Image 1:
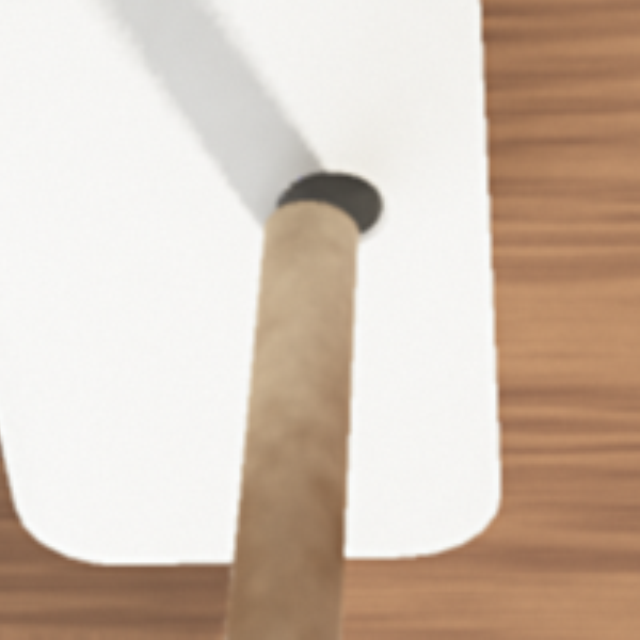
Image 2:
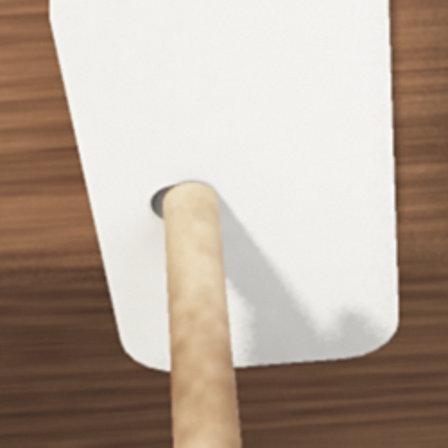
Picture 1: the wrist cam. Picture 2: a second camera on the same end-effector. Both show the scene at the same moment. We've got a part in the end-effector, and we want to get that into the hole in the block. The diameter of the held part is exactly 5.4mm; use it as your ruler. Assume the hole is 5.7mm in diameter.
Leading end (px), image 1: (311, 231)
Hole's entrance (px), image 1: (332, 210)
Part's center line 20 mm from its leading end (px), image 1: (287, 580)
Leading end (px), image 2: (190, 199)
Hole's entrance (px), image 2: (179, 206)
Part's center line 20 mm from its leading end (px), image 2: (204, 397)
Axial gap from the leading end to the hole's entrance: 0.3 mm
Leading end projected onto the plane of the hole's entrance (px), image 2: (190, 196)
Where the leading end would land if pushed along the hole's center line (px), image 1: (311, 226)

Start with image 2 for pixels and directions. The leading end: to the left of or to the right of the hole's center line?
Right

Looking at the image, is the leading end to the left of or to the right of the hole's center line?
Right

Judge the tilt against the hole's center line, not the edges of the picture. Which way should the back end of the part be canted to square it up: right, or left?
It should be canted left.

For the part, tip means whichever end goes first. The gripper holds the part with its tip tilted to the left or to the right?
The tip is tilted to the left.

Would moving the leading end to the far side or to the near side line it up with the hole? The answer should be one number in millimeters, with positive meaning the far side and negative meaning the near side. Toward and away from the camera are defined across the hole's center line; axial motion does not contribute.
1.4
